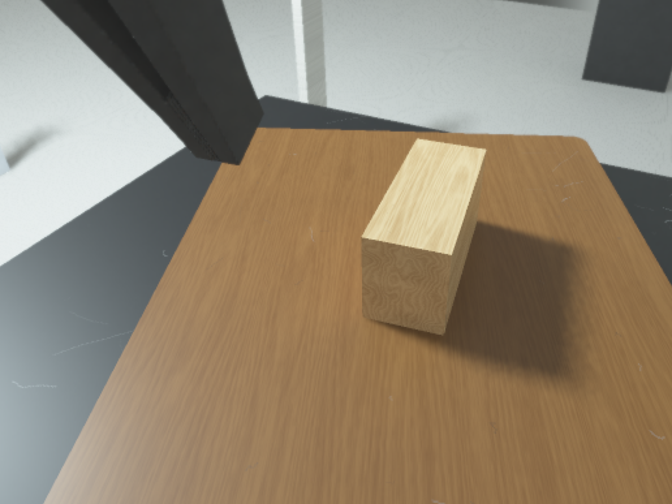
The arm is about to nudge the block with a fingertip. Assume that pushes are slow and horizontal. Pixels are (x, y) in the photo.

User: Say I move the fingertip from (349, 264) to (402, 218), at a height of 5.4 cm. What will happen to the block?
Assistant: It slides along with almost no turn.
